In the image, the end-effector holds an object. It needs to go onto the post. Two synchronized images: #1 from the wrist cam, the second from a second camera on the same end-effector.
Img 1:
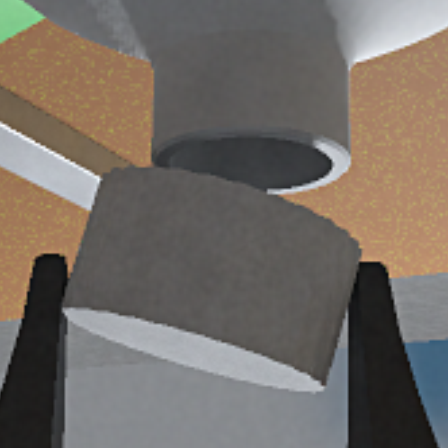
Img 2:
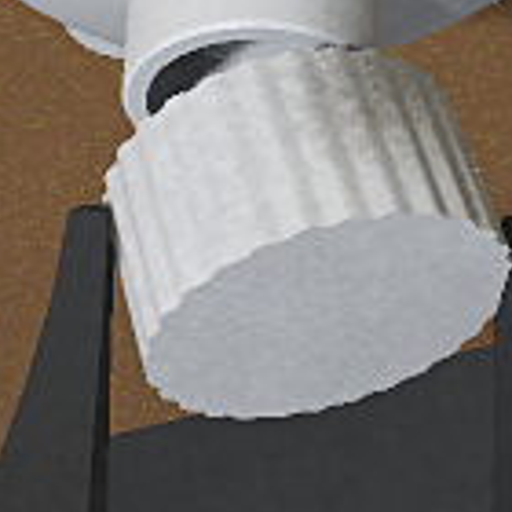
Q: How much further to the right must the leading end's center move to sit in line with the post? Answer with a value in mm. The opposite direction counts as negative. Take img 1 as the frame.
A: 2

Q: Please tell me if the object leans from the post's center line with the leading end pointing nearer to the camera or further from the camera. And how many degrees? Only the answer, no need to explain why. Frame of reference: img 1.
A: 2° nearer

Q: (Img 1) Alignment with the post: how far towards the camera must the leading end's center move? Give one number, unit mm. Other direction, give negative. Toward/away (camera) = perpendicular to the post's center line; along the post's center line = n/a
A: 0

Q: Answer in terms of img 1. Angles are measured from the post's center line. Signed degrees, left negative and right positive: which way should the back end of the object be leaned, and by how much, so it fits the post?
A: +15°

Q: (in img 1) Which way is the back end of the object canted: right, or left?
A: It's canted left.

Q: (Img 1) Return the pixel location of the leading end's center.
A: (230, 218)

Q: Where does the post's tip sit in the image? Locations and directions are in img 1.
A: (250, 165)

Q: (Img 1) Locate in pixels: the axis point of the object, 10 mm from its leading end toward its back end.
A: (202, 315)

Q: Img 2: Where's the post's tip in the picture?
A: (254, 104)

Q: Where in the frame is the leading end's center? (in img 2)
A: (280, 166)

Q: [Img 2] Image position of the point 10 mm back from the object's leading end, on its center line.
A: (317, 280)

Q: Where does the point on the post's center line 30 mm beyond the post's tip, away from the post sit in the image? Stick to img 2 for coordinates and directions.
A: (251, 483)

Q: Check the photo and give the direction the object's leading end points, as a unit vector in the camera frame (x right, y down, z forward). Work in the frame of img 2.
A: [-0.26, -0.84, 0.47]

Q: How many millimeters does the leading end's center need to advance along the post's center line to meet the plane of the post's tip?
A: 5 mm

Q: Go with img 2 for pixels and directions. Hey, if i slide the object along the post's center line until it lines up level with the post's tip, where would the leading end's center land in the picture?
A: (280, 104)

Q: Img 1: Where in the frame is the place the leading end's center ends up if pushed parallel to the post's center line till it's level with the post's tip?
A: (231, 165)
